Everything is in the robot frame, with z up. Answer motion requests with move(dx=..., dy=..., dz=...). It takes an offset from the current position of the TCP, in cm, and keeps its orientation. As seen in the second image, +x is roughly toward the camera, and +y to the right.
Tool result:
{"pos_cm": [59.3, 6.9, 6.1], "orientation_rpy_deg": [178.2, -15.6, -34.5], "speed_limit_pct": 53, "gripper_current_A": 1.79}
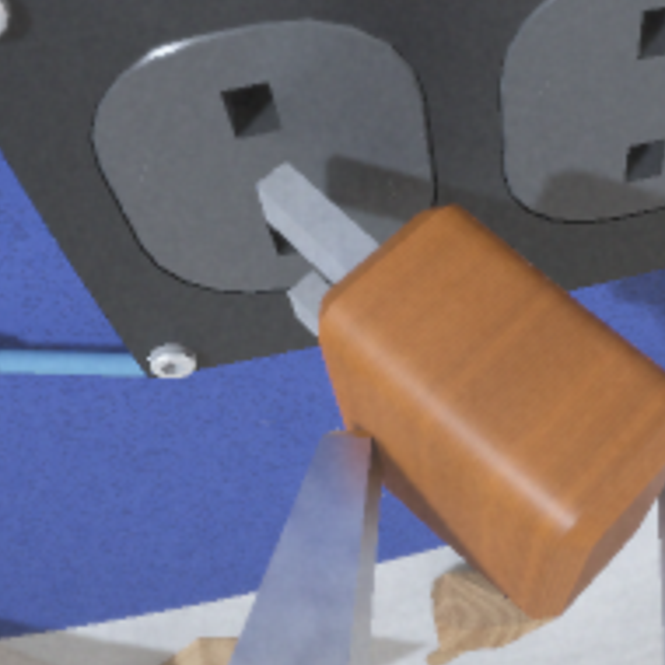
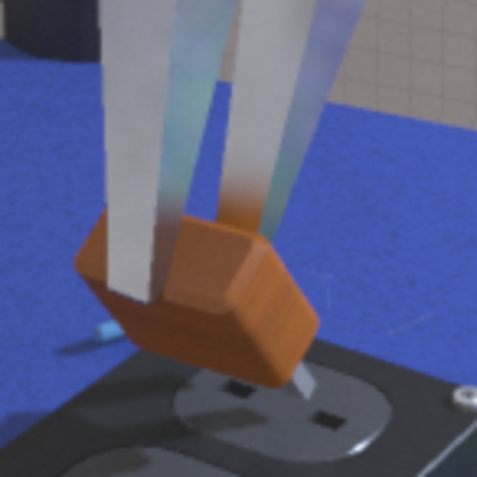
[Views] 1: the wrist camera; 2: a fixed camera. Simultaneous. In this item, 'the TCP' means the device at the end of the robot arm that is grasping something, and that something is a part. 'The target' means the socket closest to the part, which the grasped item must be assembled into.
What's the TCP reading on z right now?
6.1

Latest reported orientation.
[178.2, -15.6, -34.5]
